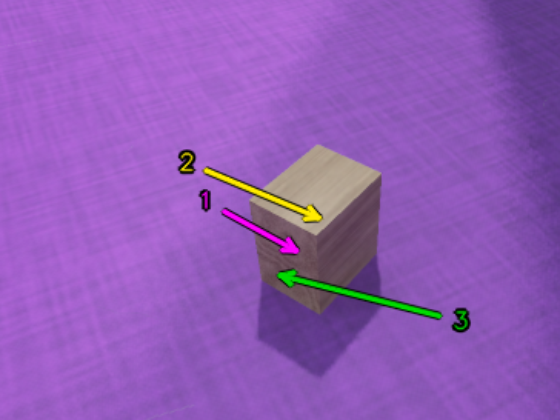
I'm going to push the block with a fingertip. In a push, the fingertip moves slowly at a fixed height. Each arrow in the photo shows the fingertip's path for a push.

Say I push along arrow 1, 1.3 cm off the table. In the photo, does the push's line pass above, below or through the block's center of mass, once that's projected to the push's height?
Below it

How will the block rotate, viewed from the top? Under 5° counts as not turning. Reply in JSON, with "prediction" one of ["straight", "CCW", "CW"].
{"prediction": "CCW"}
